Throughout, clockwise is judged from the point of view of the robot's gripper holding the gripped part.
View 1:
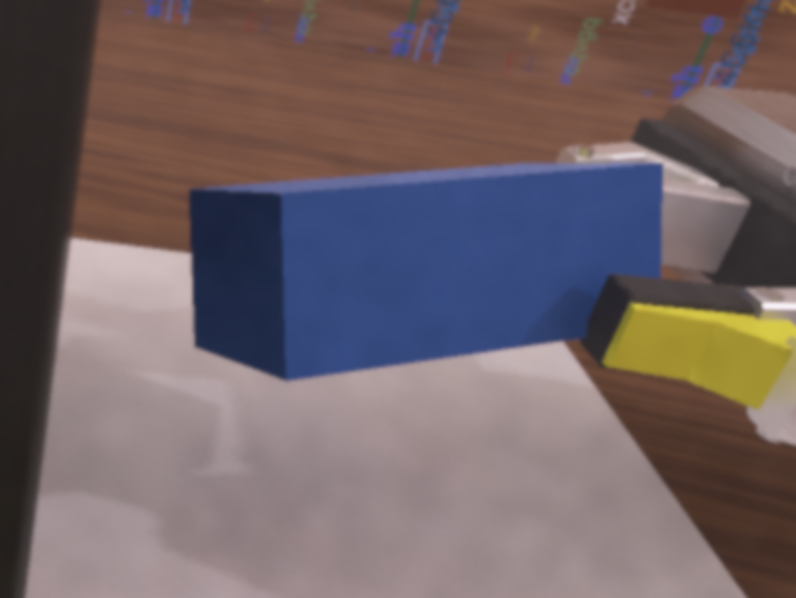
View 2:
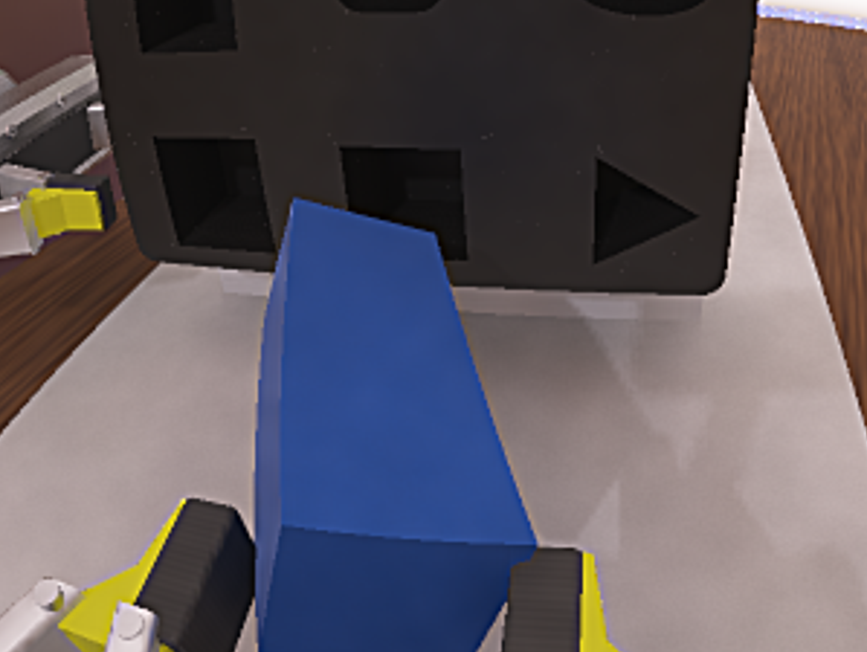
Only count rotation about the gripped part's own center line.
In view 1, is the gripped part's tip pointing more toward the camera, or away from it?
Toward
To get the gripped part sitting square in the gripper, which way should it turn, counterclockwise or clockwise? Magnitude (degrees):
Counterclockwise, 23°
